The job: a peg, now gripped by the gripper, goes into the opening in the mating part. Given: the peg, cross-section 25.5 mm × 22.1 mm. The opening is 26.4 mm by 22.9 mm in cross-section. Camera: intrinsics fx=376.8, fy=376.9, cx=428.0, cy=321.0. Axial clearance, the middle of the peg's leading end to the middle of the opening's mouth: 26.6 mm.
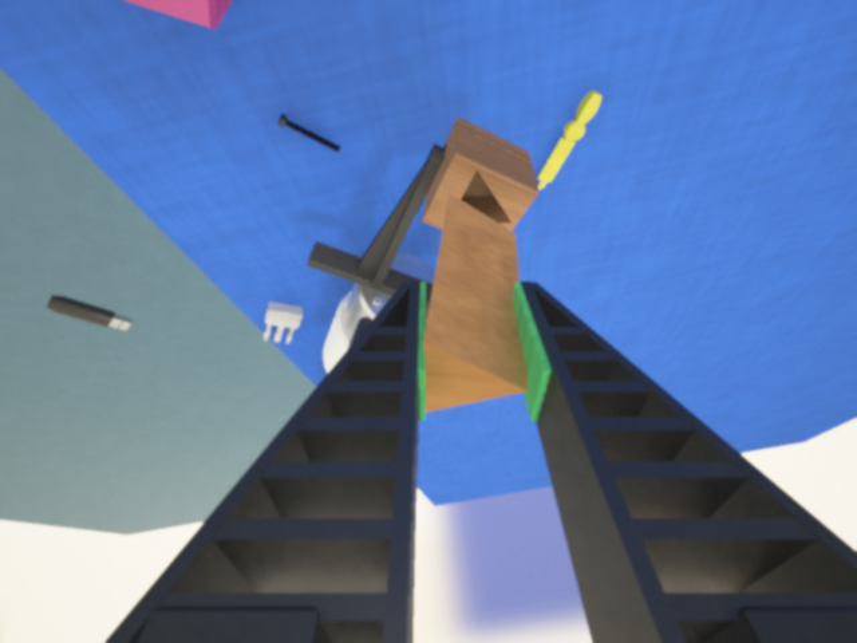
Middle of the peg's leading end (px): [469, 230]
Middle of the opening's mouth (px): [478, 207]
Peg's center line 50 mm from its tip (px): [461, 345]
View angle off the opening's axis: 31 degrees
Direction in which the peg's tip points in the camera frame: [0.12, -0.71, 0.70]
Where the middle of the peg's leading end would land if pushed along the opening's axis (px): [470, 189]
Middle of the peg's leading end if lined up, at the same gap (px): [479, 250]
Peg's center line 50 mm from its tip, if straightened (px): [469, 353]
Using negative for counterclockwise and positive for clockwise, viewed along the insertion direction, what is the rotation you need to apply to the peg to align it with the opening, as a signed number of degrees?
+23°
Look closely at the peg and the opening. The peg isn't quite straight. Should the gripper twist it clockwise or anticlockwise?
clockwise
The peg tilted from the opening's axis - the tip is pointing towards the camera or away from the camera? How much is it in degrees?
Away, 3 degrees
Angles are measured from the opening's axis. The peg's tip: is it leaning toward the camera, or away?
away
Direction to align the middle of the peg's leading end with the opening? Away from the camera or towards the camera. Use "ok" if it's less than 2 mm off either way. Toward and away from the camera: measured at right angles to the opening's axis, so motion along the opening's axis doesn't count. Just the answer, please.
Away
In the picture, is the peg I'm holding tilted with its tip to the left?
No
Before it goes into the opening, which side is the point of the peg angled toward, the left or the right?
It's angled toward the right.
